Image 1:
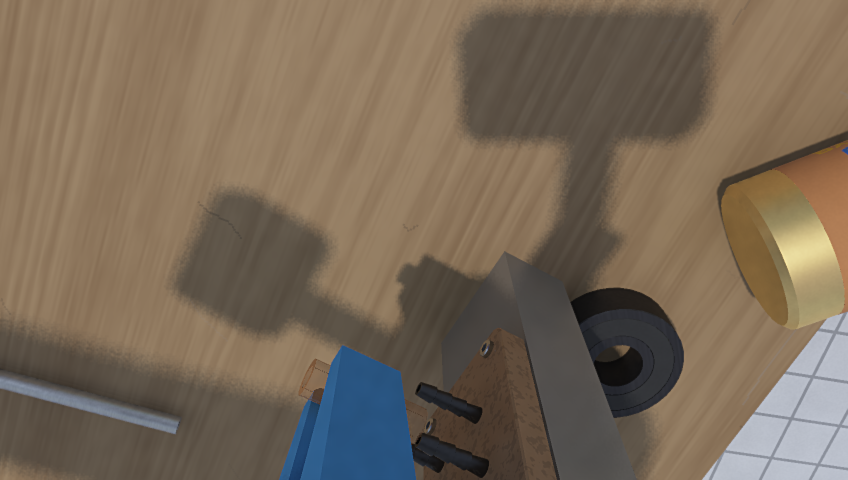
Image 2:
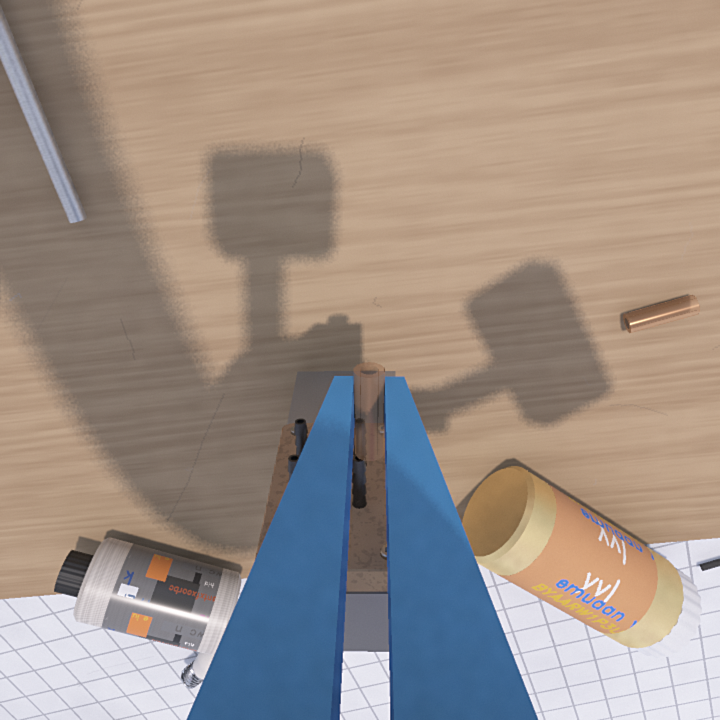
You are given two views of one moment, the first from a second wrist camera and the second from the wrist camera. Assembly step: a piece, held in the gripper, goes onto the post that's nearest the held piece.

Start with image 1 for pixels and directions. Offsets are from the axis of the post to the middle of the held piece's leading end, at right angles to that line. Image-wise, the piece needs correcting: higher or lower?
Lower
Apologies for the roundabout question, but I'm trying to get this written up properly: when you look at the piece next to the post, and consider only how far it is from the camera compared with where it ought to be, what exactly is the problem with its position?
It's too close to the camera
